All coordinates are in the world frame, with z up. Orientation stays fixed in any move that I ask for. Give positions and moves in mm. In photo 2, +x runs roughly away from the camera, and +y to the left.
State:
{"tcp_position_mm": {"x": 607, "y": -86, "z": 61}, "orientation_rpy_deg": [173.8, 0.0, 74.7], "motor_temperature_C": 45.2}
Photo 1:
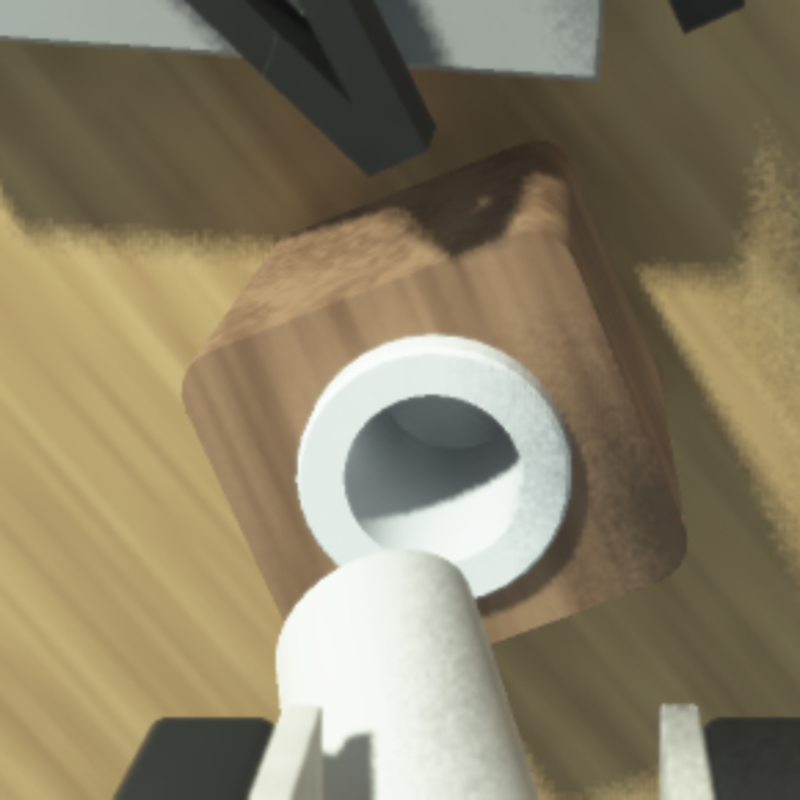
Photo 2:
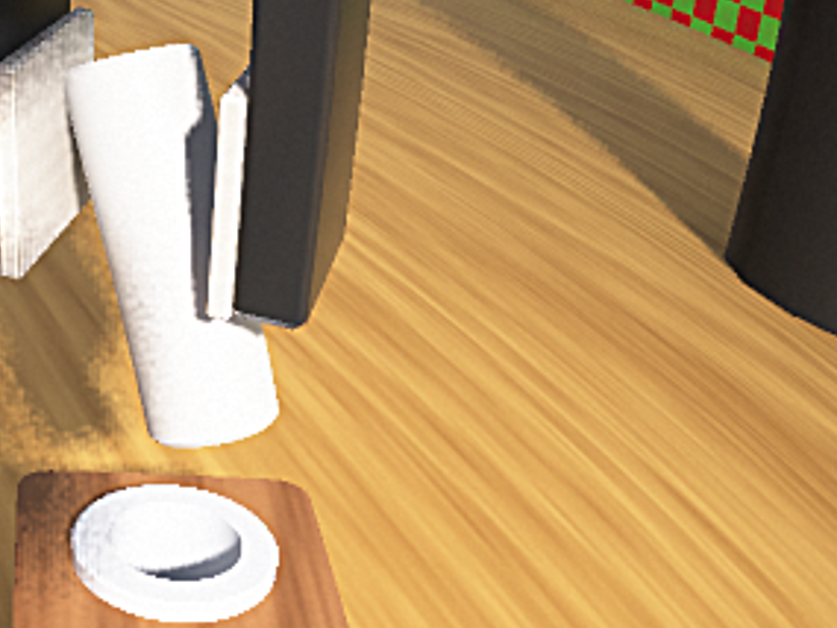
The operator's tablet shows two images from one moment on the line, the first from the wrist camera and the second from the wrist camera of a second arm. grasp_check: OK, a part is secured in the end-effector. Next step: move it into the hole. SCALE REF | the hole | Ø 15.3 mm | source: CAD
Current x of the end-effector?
607
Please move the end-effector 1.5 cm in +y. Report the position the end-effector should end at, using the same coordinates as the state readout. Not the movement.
{"x": 607, "y": -71, "z": 61}
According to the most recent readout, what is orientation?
[173.8, 0.0, 74.7]
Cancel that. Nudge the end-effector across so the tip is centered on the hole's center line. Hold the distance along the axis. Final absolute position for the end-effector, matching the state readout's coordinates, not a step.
{"x": 606, "y": -83, "z": 61}
